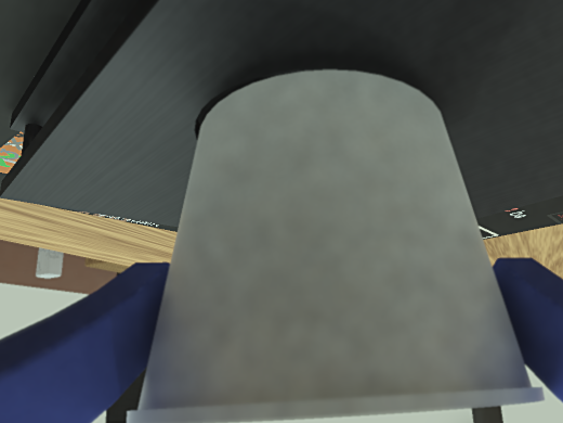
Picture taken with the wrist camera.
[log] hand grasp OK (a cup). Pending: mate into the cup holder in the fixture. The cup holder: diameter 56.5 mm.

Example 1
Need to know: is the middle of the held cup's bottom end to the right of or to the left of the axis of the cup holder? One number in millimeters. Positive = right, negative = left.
1

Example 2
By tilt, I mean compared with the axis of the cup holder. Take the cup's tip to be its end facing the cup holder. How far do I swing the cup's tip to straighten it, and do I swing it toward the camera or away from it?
4°, toward the camera

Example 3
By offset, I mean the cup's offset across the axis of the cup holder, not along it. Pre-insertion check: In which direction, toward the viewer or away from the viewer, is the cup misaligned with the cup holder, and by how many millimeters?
Toward the viewer, 4 mm

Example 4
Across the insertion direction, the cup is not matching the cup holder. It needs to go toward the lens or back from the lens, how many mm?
Back from the lens, 4 mm.

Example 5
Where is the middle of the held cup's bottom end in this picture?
[322, 146]

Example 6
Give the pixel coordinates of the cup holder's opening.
[318, 138]

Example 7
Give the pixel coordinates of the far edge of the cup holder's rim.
[320, 181]

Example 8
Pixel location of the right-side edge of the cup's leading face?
[441, 140]

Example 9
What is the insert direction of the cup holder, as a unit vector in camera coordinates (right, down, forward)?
[-0.05, -0.96, 0.28]

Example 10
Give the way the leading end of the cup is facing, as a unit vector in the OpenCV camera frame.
[-0.05, -0.94, 0.34]

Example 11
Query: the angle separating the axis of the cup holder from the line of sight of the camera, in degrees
64°

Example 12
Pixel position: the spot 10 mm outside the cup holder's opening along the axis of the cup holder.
[320, 177]

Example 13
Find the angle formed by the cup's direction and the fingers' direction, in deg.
58°

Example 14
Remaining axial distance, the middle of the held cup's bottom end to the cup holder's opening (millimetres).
4 mm

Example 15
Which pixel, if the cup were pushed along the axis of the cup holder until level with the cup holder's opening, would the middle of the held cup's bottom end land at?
[322, 129]

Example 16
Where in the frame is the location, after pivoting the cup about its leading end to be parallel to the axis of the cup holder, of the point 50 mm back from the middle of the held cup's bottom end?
[334, 378]

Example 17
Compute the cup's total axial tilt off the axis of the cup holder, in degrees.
4°
